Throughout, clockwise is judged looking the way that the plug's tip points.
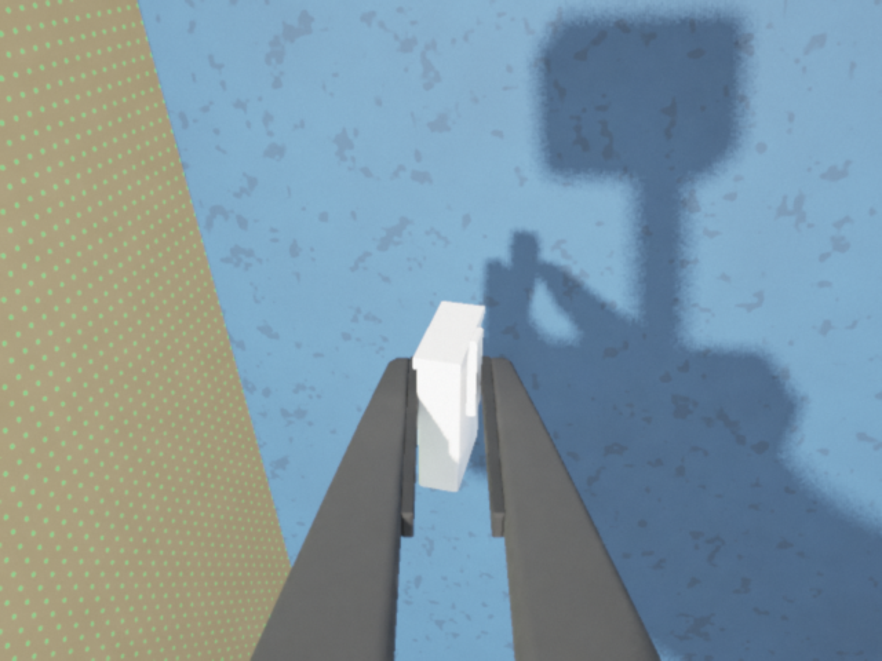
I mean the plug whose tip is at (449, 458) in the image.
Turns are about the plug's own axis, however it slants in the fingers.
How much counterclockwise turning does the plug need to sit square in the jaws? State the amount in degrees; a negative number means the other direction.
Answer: +14
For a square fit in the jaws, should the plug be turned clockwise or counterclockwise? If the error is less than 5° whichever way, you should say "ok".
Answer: counterclockwise
